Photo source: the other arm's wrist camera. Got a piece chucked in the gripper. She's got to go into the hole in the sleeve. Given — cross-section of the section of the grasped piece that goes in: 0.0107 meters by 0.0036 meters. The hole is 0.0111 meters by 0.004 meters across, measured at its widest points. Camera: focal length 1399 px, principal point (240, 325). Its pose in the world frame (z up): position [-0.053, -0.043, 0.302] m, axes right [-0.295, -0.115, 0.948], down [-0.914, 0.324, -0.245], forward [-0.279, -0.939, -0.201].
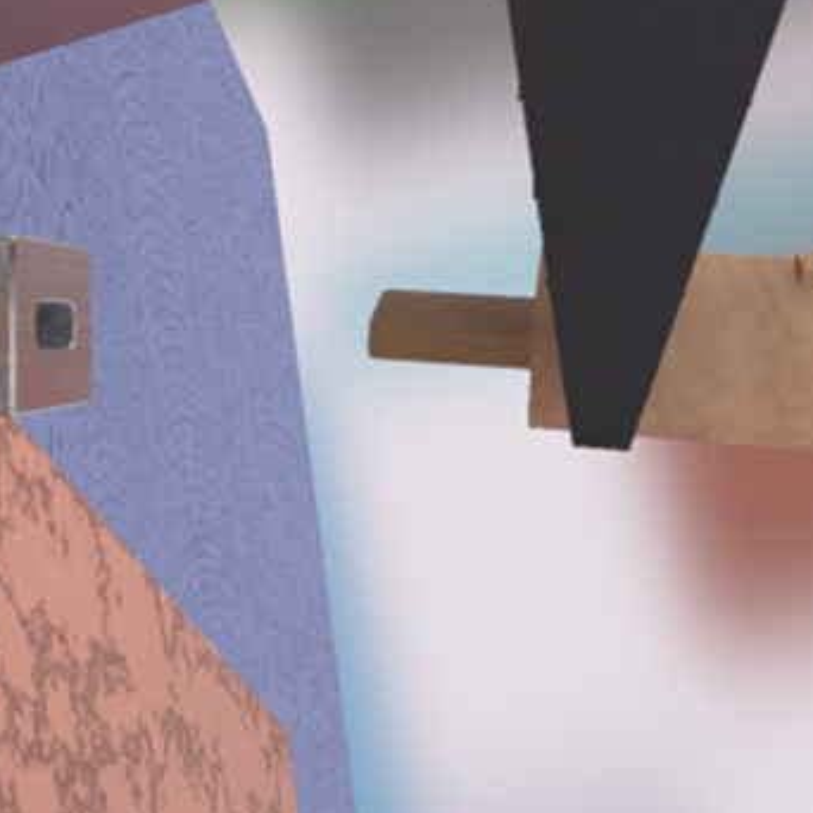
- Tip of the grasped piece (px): (376, 322)
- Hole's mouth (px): (56, 325)
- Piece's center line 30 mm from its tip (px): (763, 347)
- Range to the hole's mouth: 11.9 cm
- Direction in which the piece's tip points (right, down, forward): [-0.97, -0.06, 0.22]
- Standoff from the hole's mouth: 26.9 mm
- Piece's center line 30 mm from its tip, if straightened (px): (761, 322)
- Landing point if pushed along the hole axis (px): (60, 322)

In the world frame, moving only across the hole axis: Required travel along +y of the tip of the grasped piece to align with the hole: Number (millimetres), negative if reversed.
1.0

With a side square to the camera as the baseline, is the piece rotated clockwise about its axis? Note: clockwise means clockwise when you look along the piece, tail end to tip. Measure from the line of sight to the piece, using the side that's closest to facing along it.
No

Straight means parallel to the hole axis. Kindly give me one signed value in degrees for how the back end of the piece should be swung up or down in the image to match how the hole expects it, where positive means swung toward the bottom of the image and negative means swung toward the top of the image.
-4°

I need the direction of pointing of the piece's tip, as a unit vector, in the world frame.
[0.28, -0.12, -0.95]

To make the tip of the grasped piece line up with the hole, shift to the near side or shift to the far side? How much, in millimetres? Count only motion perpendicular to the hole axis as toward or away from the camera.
Near side, 0.9 mm

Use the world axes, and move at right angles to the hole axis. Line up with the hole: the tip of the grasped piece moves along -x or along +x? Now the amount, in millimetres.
+x, 0.1 mm

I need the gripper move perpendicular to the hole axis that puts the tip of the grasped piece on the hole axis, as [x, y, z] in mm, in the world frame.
[0.1, 1.0, 0.0]

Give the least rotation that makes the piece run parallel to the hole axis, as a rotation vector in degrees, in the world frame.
[4, 3, 1]

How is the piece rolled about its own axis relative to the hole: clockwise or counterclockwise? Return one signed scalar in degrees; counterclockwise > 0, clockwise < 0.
18

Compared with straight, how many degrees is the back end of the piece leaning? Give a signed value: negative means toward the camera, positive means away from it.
-3°

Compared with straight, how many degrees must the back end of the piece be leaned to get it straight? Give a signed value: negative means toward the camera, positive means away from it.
+3°
